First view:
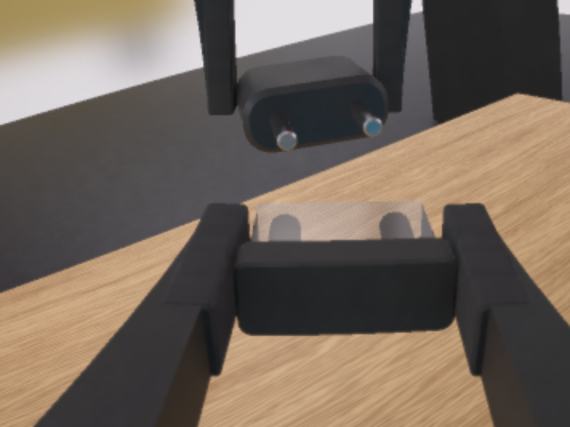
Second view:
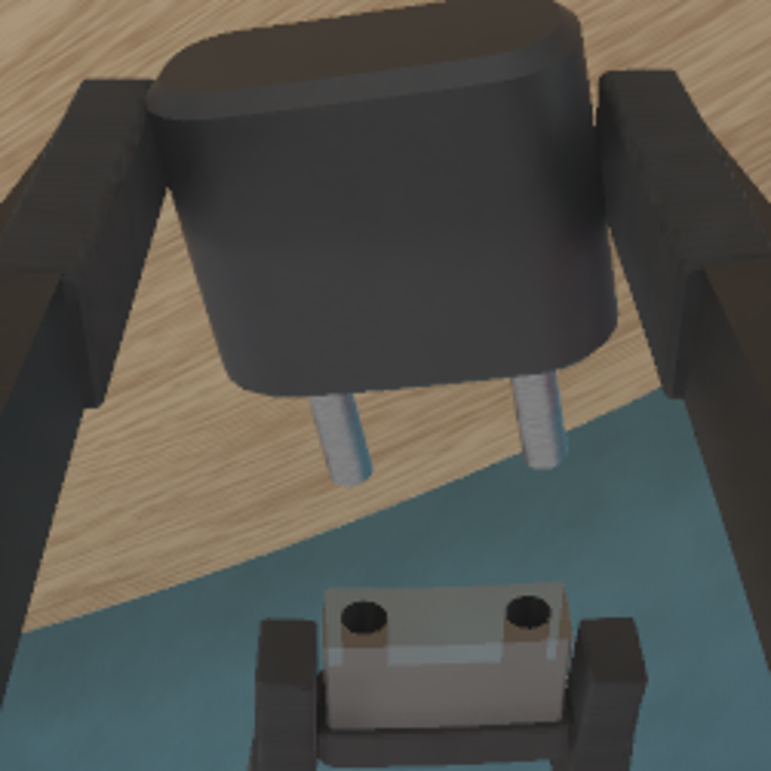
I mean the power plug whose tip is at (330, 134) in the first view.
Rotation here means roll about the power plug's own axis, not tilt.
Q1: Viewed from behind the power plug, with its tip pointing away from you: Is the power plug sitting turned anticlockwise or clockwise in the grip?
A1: clockwise
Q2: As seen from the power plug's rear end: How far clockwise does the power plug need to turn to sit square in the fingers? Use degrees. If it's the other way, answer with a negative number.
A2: -6
